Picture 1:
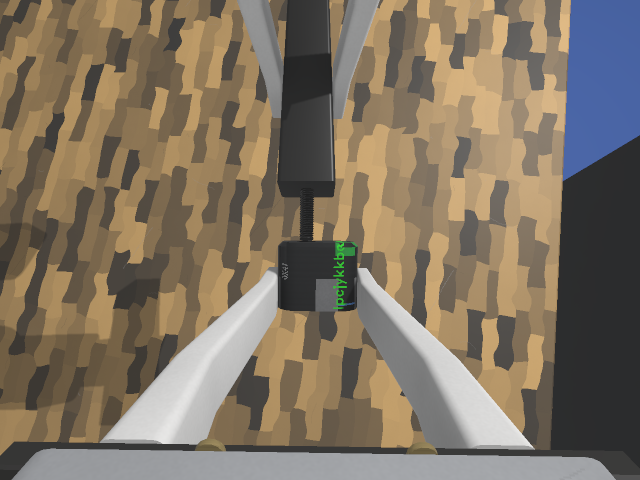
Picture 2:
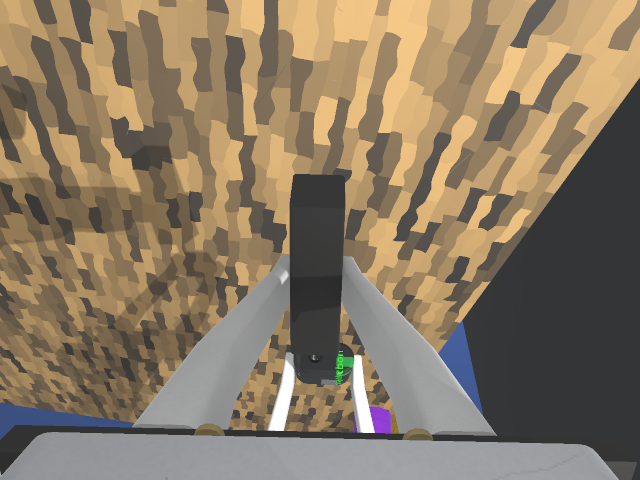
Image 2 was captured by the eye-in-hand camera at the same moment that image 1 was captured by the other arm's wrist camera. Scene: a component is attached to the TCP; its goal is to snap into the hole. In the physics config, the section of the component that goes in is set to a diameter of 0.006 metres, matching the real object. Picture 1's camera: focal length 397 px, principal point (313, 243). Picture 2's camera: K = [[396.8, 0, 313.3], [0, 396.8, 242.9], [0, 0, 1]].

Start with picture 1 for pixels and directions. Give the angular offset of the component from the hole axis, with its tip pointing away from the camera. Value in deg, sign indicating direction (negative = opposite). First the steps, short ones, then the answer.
If it were straight, the component would be seen about 87° from end-on
It's seen about 100° from end-on
Its back end leans 100 - 87 = 13° away from the camera, so its tip points towards the camera
Answer: -13
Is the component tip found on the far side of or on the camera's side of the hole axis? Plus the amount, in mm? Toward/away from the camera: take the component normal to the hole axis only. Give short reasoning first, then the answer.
Picture 1: tip at (306, 239), hole at (306, 241)
Picture 2: tip at (315, 355), hole at (315, 355)
Let g be the gap along the axis, d the offset away from picture 1's camera, and s the offset to the right in picture 1
s ≈ 0.0 mm
In picture 1 it looks 0.7 mm out along the axis: 1.0 g + 0.07 d = 0.7
In picture 2 it looks 0.0 mm out along the axis: 0.27 g + 0.96 d + 0.01 s = 0.0
Solving: g = 0.7 mm, d = -0.2 mm
Answer: Camera's side, 0.2 mm
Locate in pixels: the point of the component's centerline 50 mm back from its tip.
(307, 125)
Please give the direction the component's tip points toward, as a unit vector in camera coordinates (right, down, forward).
[-0.01, 0.99, -0.17]
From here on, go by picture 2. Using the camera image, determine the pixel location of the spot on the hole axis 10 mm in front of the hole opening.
(315, 350)
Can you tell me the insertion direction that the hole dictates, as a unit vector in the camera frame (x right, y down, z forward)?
[0.00, 0.52, 0.85]
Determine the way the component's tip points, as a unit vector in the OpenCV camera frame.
[-0.01, 0.71, 0.71]
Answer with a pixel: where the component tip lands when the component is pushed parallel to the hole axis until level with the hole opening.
(315, 355)
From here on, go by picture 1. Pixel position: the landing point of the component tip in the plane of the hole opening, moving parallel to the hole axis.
(306, 241)
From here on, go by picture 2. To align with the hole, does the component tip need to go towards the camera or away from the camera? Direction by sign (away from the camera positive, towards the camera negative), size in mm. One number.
0.2
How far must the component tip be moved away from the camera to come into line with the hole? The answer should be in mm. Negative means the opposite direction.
0.2
